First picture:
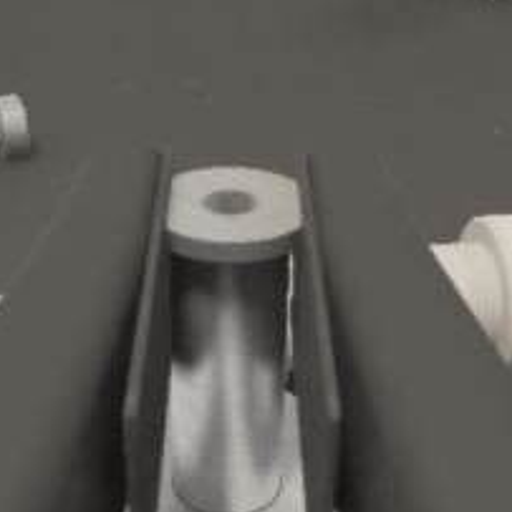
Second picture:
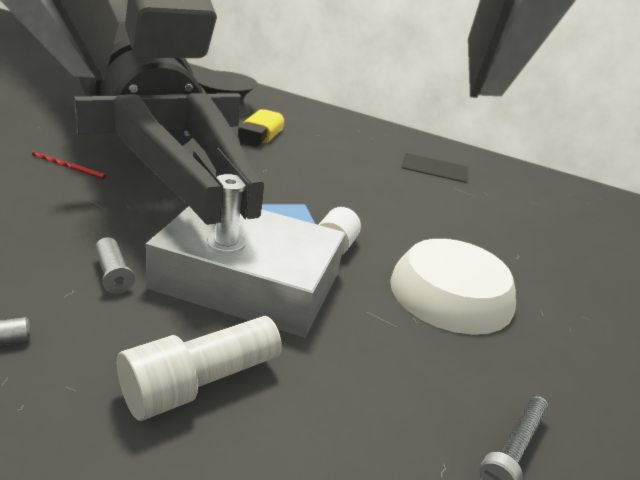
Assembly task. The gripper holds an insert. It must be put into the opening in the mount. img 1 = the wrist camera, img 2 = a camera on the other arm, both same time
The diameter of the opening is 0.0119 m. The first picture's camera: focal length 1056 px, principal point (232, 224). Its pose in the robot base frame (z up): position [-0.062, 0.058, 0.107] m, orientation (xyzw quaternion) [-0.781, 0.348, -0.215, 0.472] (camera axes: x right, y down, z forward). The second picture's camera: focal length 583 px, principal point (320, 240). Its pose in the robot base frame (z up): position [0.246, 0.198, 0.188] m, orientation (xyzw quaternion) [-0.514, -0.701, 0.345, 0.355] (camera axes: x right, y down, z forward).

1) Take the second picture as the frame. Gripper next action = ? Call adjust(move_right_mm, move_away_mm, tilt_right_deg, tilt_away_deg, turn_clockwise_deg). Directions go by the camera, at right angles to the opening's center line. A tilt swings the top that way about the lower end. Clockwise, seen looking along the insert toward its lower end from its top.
adjust(0.0, 0.0, 0, 0, 0)
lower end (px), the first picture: (227, 477)
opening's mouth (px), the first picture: (227, 479)
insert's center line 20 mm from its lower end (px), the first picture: (229, 319)
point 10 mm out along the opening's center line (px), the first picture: (227, 403)
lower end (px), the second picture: (226, 239)
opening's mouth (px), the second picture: (226, 240)
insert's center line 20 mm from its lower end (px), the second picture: (228, 205)
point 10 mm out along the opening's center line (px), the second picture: (227, 223)
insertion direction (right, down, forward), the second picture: [-0.14, 0.85, 0.51]
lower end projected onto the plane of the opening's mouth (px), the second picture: (226, 240)
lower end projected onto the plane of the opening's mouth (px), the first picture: (227, 479)
